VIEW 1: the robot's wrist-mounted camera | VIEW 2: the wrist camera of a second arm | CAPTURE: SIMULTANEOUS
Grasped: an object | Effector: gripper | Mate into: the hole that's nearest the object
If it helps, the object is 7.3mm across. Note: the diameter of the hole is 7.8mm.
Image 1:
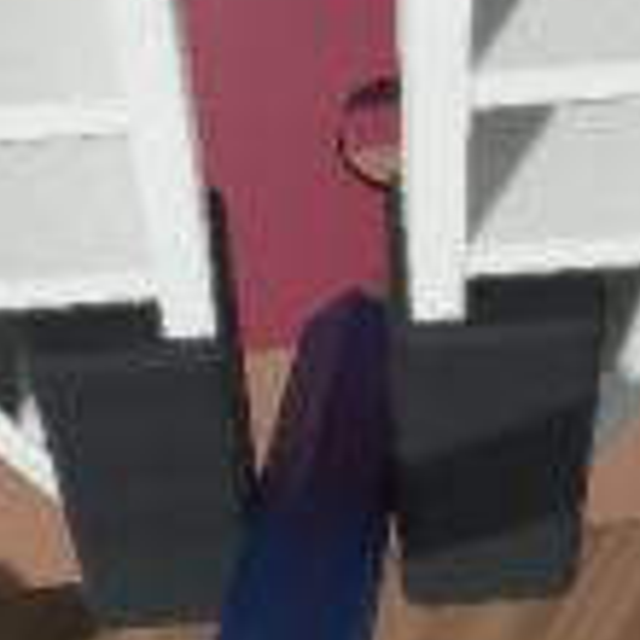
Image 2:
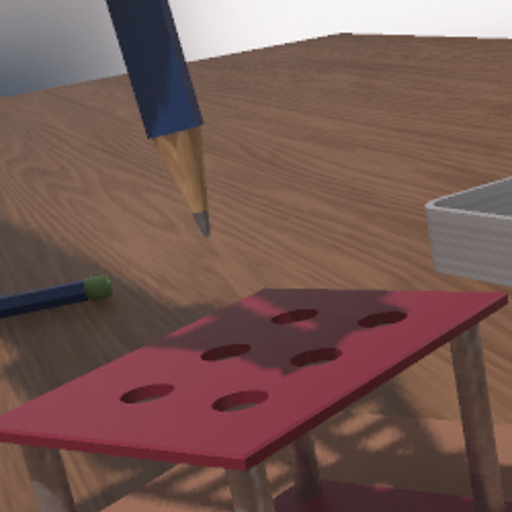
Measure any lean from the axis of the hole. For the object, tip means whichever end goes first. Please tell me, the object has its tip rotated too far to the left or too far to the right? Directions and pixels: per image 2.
Too far to the right.
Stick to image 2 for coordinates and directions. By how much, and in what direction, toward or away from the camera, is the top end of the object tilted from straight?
4.3° away from the camera
